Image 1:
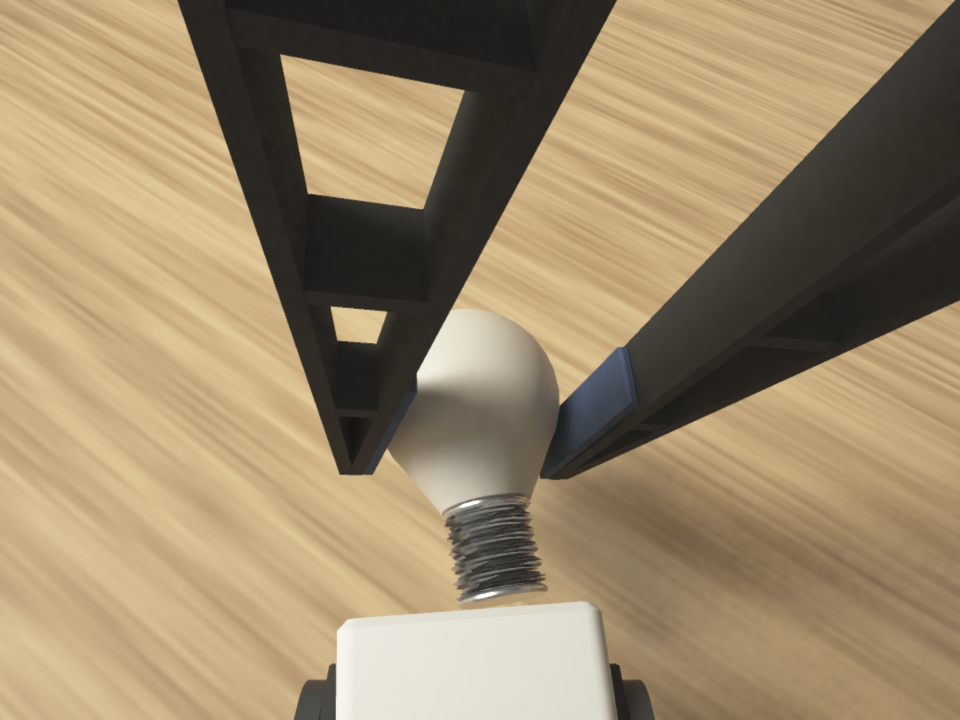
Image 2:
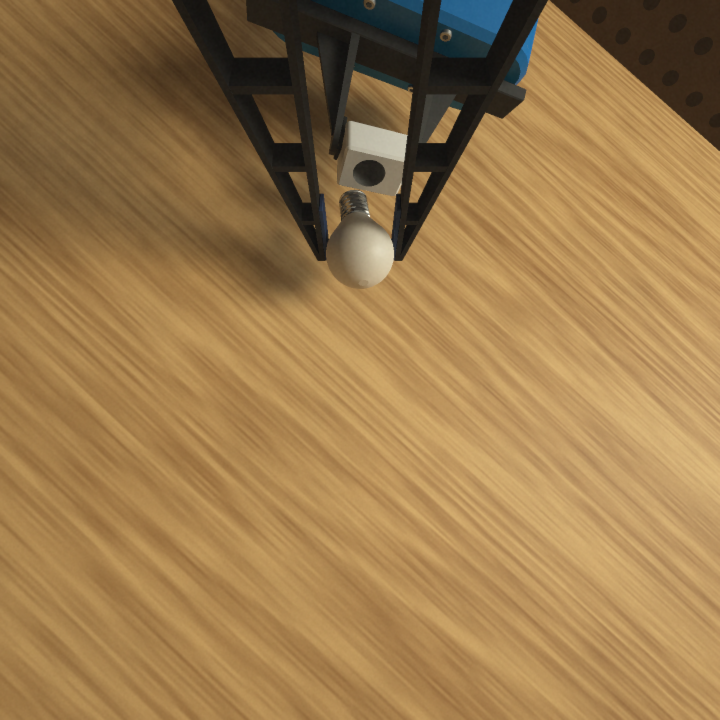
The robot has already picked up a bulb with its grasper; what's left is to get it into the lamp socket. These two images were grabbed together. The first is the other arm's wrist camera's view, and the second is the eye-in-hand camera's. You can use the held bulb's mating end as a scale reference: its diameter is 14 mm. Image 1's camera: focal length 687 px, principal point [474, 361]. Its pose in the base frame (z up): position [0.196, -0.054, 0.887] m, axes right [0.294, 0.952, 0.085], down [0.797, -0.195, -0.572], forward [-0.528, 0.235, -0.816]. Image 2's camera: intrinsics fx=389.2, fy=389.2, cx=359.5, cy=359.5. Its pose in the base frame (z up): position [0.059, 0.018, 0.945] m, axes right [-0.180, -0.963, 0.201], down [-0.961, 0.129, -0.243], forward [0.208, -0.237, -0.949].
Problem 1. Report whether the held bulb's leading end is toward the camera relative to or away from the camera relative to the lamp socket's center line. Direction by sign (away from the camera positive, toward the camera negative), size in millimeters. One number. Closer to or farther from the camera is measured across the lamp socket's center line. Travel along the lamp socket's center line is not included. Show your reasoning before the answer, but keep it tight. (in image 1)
Image 1: leading end at [503, 600], lamp socket at [482, 619]
Image 2: leading end at [353, 200], lamp socket at [369, 173]
Let g be the gap along the axis, d the offset away from image 1's camera, and s the offset to the right in image 1
s ≈ 3.1 mm
In image 1 it looks 2.3 mm out along the axis: 0.99 g - 0.11 d = 2.3
In image 2 it looks 11.3 mm out along the axis: 0.67 g + 0.69 d - 0.27 s = 11.3
Solving: g = 3.9 mm, d = 13.8 mm
Answer: 13.8
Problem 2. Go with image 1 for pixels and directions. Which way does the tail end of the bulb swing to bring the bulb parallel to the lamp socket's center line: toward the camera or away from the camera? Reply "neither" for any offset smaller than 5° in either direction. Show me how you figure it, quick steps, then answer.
Leading end at [503, 600]
30 mm back along its center line: [468, 411]
If it were straight, that would be at [486, 411]
The difference has a component of 2.7 px toward the camera
At about 2.36 px/mm, that's 2.7 / 2.36 = 1.1 mm
Its tail end leans asin(1.1 / 30) = 2° that way, so its leading end points away from the camera
Answer: neither
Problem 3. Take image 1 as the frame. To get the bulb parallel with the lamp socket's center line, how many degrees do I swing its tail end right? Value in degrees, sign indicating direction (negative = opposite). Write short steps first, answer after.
Leading end at [503, 600]
30 mm back along its center line: [468, 411]
If it were straight, that would be at [486, 411]
The difference has a component of 17.6 px left
At about 6.06 px/mm, that's 17.6 / 6.06 = 2.9 mm
Its tail end leans asin(2.9 / 30) = 6° that way, so its leading end points right
Answer: 6
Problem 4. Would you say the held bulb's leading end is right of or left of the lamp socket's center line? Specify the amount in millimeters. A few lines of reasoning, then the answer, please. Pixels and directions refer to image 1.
Leading end at [503, 600], lamp socket at [482, 619]
Gap along the axis ≈ 3.9 mm
Pushed straight in, it lands at [506, 629]
Its miss has a component of 22.8 px right
Scale that way ≈ 7.44 px/mm
Offset = 22.8 / 7.44 = 3.1 mm
Answer: Right, 3.1 mm
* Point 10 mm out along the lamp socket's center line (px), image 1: [476, 539]
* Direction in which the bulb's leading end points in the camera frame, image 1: [0.17, 0.89, -0.42]
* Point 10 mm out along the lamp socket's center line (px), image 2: [369, 190]
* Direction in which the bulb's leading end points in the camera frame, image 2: [-0.10, -0.92, 0.38]
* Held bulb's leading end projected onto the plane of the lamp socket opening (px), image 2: [353, 193]
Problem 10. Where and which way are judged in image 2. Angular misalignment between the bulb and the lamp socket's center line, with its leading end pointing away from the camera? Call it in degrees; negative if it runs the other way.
0
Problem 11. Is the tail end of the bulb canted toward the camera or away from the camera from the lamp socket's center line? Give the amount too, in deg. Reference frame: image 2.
0°
